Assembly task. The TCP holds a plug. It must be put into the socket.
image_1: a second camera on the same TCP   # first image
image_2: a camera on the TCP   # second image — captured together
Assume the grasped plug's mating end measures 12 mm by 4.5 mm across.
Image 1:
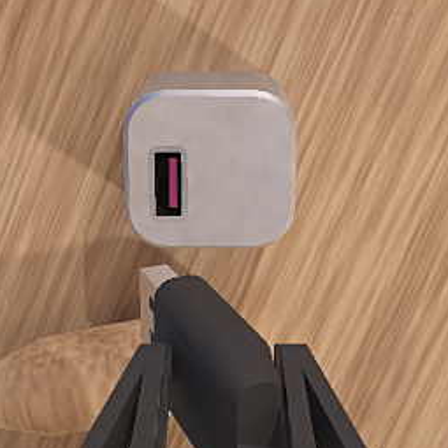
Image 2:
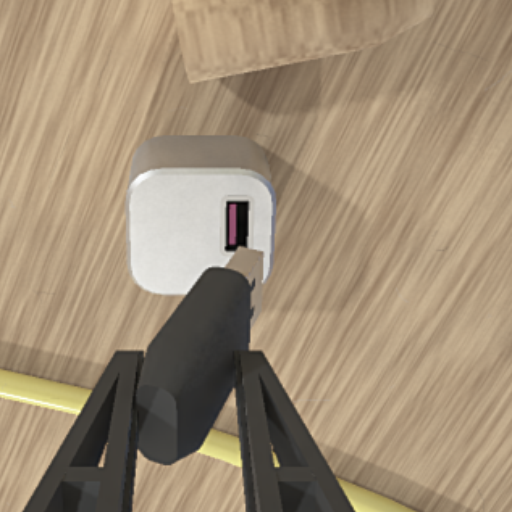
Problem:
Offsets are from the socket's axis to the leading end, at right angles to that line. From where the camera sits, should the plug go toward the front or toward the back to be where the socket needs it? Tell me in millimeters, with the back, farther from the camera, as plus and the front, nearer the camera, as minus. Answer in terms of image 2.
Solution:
+7.9 mm

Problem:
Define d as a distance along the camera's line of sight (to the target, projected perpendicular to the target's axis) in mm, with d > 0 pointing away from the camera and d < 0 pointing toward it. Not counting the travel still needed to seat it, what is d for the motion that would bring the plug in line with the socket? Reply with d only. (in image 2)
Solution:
7.9

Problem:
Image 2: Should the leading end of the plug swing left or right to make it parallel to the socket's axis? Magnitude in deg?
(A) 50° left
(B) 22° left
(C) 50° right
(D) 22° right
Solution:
B

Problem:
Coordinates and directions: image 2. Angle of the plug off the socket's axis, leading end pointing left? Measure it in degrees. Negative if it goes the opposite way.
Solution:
-22

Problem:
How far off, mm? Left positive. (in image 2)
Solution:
-1.3 mm

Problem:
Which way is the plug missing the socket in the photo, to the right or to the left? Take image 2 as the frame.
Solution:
It's missing it to the right.
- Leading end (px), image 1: [153, 303]
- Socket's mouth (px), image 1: [168, 184]
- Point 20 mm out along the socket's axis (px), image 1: [161, 220]
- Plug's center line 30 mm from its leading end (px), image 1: [230, 397]
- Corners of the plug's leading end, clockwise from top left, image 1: [139, 267], [167, 263], [168, 337], [140, 342]
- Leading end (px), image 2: [250, 278]
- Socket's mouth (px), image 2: [236, 226]
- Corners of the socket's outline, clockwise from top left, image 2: [225, 199], [249, 200], [247, 252], [224, 251]
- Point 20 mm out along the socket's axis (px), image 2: [242, 275]
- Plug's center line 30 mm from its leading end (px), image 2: [182, 385]
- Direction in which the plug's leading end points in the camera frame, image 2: [0.38, -0.34, 0.86]
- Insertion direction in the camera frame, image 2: [0.00, -0.36, 0.93]
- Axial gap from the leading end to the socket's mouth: 34.4 mm
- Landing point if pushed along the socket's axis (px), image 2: [239, 192]
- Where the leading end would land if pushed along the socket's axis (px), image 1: [167, 224]
